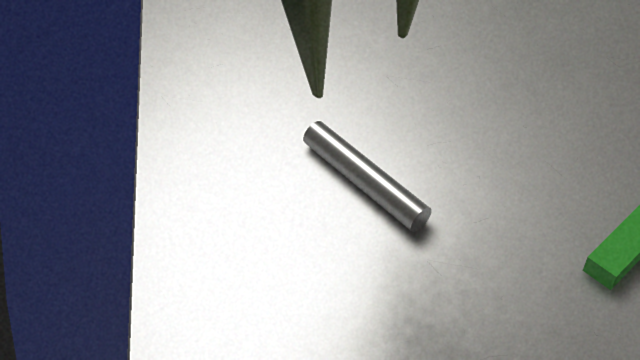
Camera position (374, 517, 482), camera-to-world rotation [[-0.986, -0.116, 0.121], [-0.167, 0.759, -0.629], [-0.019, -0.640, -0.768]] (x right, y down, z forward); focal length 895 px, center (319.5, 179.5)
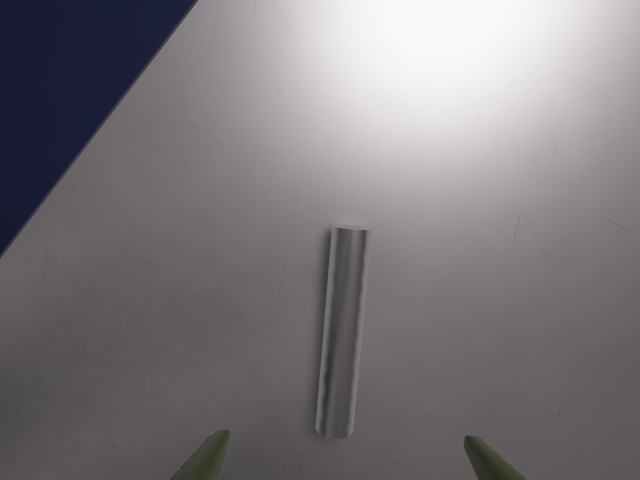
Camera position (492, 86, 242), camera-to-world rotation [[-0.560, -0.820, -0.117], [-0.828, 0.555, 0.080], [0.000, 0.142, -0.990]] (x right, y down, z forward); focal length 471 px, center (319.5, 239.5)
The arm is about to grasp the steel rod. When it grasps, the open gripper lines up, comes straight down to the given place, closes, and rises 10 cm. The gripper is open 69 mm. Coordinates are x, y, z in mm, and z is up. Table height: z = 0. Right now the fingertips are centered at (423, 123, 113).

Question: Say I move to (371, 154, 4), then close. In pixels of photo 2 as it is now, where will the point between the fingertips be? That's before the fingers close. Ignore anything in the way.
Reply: (340, 430)

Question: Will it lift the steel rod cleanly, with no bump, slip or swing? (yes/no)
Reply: no
